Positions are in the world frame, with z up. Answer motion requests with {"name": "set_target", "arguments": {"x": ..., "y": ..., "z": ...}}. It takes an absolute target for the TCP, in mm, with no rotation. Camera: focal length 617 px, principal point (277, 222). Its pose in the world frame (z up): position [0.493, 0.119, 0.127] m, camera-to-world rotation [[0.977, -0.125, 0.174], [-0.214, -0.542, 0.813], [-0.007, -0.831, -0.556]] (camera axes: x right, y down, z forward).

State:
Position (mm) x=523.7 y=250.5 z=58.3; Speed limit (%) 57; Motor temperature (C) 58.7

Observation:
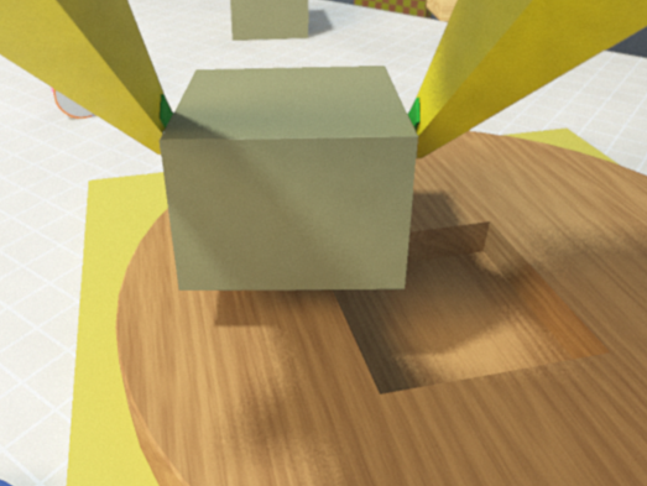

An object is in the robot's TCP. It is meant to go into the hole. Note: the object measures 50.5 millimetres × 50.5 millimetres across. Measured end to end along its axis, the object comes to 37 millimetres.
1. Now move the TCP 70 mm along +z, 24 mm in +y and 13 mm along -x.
{"name": "set_target", "arguments": {"x": 510.7, "y": 274.5, "z": 128.3}}

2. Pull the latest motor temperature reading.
58.7 C
